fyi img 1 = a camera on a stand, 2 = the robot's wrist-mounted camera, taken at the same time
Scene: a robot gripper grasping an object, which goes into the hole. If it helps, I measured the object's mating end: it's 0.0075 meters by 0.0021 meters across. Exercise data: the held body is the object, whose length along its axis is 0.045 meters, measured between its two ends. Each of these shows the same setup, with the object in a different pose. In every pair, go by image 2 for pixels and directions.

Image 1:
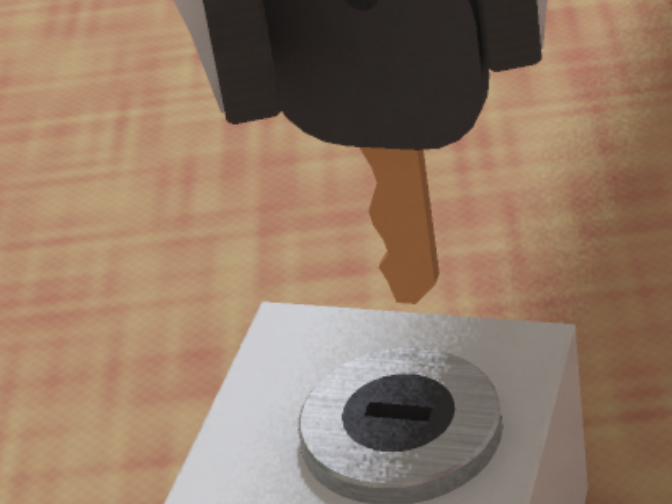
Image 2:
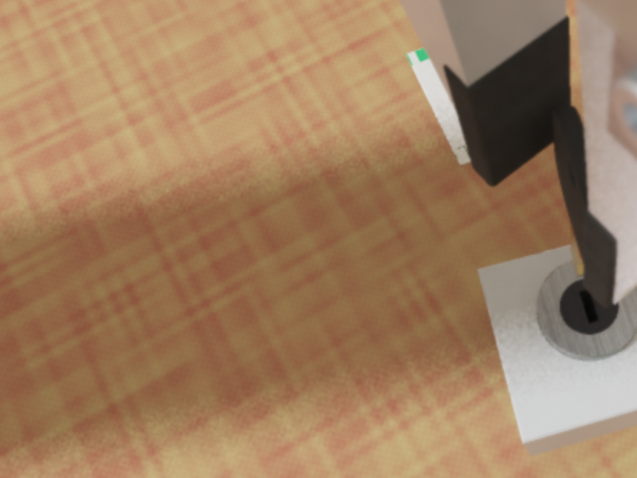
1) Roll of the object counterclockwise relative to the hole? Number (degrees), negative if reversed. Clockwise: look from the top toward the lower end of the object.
-1.0
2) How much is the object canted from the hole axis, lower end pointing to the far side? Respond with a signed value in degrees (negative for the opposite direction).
0.3
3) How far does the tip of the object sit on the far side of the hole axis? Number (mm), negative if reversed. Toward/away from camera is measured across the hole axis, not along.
2.1
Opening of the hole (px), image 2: [589, 306]

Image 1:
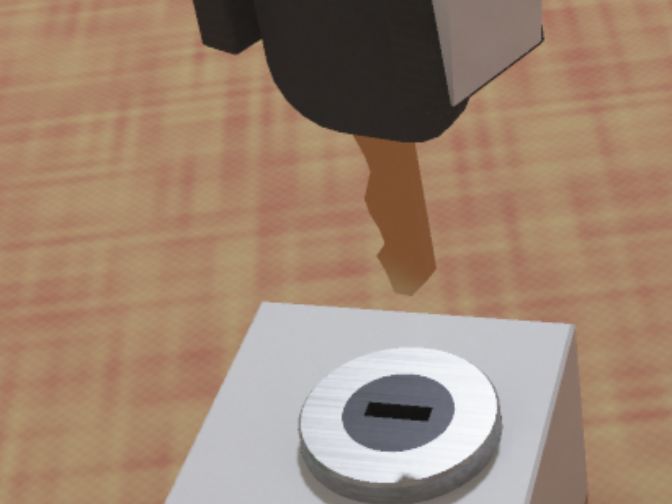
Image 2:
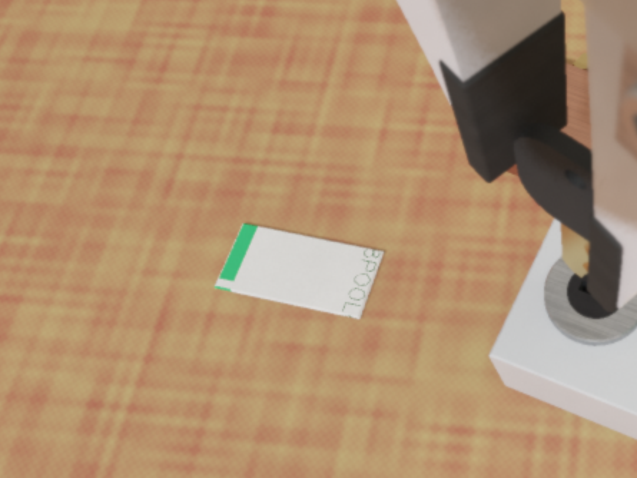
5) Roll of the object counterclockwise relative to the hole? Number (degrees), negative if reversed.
-13.8
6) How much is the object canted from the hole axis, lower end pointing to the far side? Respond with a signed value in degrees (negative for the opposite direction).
2.4
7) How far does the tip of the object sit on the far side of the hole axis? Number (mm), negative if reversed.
-1.8
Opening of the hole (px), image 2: [596, 291]

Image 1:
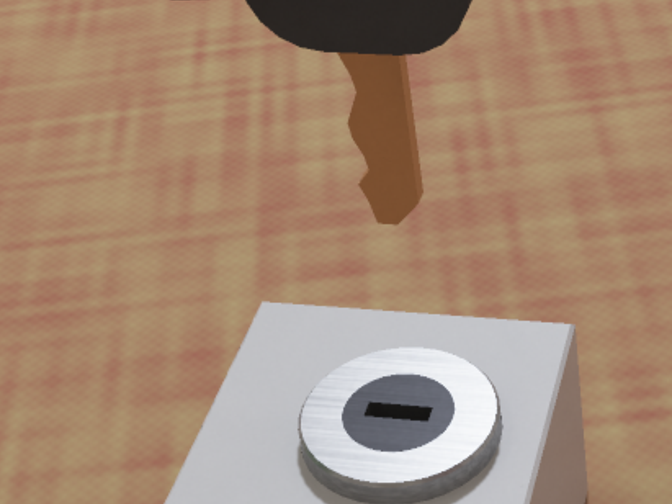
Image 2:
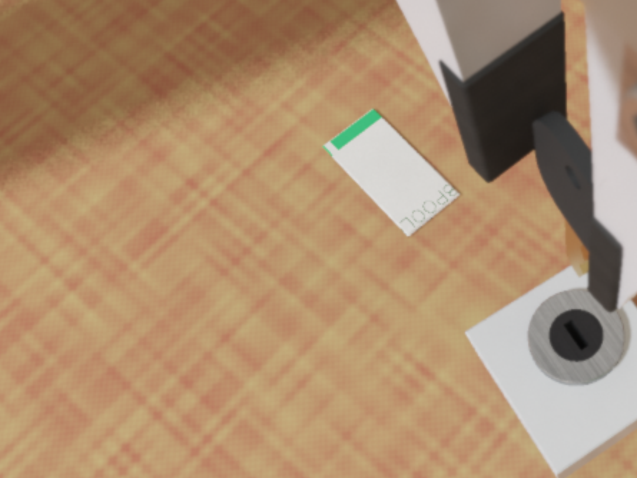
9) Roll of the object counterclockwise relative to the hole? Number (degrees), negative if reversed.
-1.4
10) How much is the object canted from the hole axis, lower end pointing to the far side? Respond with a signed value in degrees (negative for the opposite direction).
0.0
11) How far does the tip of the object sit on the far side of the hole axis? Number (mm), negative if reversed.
5.0
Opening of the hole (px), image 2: [576, 335]
